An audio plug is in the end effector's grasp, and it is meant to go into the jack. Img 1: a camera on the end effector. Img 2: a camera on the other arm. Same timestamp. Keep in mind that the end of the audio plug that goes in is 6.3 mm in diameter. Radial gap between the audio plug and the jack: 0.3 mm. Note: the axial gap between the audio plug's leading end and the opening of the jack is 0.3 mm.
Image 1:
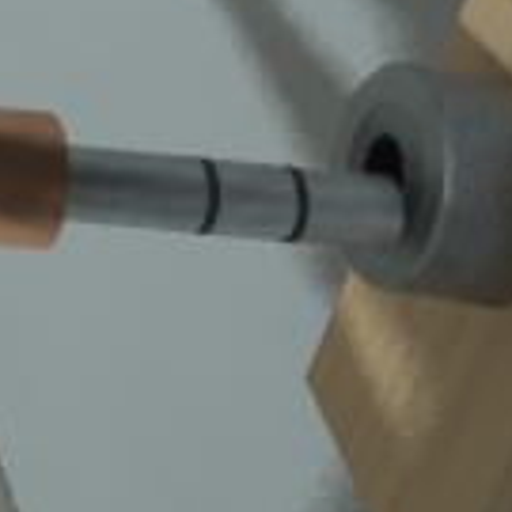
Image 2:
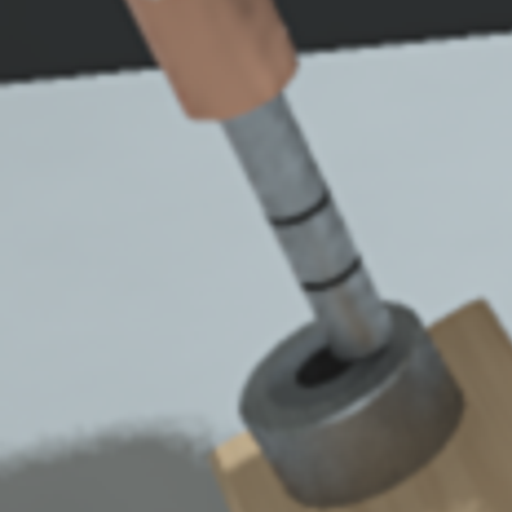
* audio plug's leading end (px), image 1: [393, 214]
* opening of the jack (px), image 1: [383, 173]
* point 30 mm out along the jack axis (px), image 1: [42, 117]
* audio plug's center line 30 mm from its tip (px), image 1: [45, 180]
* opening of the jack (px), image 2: [327, 364]
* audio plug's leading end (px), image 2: [366, 346]
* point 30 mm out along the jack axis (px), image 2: [176, 112]
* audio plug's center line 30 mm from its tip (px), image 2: [240, 84]
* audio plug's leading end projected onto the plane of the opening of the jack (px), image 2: [368, 348]
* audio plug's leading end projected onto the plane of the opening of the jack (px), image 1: [396, 214]
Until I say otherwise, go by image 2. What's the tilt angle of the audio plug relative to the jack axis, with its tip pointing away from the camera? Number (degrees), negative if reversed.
2
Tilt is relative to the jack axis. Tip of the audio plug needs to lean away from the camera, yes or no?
No
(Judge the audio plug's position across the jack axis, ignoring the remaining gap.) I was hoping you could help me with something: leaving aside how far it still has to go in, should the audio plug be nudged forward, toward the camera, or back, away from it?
back
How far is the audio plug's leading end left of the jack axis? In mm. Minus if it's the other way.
-4.1
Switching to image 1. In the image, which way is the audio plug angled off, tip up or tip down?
Tip up
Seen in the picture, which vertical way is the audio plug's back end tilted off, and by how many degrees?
Down, 4°
